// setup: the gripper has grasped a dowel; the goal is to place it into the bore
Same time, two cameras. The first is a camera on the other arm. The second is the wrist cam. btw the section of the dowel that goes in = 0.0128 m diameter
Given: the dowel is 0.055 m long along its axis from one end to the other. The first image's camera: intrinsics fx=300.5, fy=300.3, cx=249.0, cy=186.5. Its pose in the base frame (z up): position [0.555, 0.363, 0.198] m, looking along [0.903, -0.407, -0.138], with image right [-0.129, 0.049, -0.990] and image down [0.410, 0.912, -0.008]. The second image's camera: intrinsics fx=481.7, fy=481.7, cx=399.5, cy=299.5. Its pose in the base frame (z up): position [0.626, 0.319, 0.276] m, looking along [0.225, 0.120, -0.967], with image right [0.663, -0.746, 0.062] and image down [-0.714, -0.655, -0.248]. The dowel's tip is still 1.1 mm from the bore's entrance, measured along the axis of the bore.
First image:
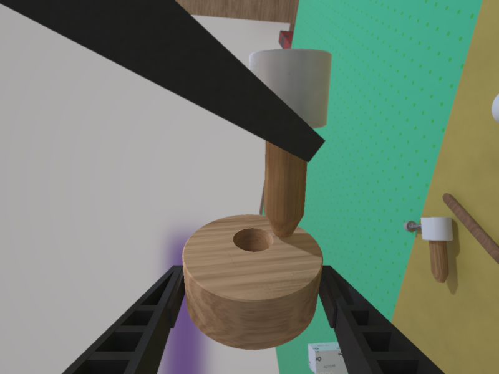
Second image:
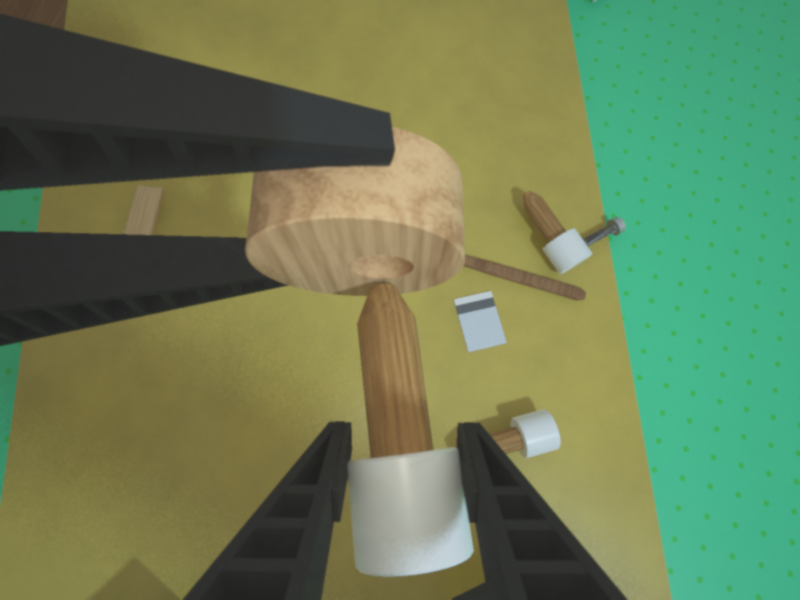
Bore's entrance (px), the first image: (253, 239)
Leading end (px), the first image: (283, 234)
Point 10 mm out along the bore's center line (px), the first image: (254, 212)
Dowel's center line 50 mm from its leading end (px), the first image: (289, 72)
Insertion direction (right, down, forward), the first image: [-0.03, 0.91, 0.42]
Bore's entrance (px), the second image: (381, 267)
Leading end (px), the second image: (382, 288)
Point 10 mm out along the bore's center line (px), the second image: (380, 314)
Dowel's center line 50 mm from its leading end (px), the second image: (411, 532)
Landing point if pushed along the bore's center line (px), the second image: (382, 283)
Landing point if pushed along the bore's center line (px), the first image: (282, 236)

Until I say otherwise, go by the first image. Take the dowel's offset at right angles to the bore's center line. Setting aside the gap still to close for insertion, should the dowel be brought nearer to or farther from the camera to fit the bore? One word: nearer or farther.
nearer

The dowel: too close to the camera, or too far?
Too far

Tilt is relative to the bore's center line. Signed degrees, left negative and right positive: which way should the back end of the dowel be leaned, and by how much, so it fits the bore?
+2.0°

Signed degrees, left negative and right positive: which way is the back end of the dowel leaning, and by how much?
-2.0°

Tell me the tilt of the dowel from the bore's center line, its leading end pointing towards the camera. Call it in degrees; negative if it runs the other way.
+7.2

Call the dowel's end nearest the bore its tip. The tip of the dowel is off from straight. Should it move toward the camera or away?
away

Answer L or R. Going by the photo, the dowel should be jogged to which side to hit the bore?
L
